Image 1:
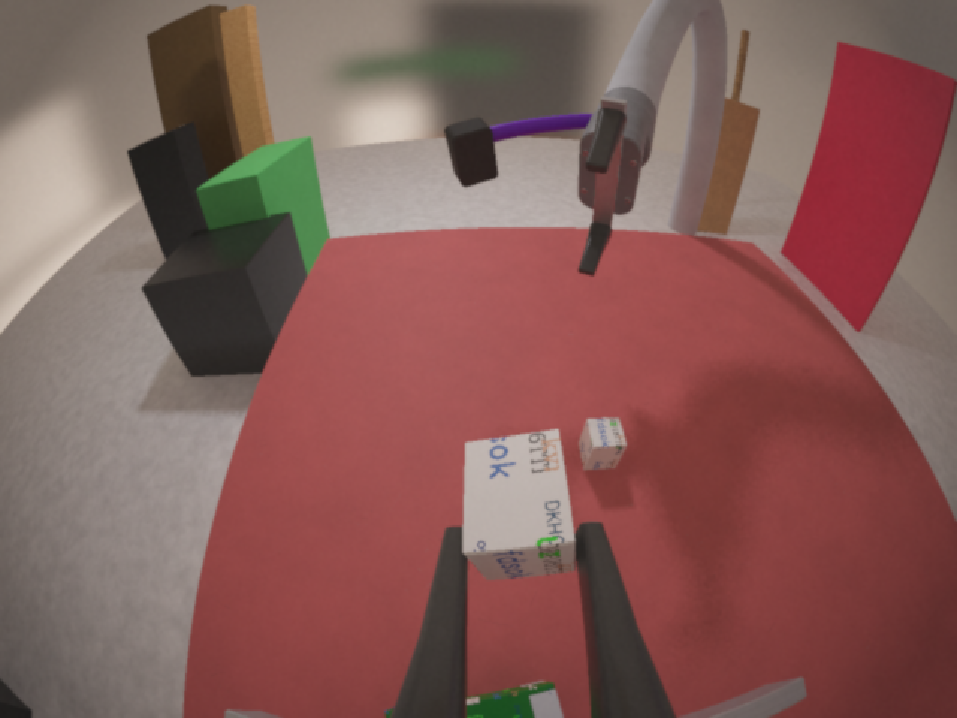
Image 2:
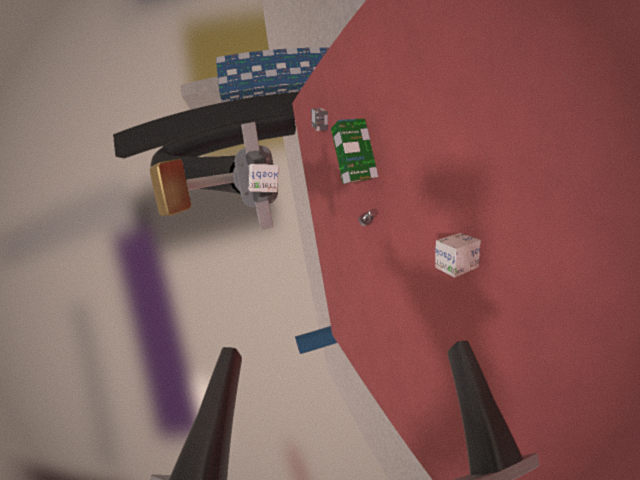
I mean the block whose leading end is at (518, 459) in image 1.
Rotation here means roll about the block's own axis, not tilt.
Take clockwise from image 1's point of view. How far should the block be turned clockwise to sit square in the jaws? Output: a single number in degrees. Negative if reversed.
13
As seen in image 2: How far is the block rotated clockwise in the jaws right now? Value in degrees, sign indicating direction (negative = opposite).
13
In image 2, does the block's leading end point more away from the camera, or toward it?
Toward
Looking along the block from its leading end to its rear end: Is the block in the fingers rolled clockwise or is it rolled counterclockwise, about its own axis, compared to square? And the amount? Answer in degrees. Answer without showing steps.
13 degrees clockwise
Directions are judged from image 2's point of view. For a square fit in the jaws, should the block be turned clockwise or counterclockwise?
Counterclockwise
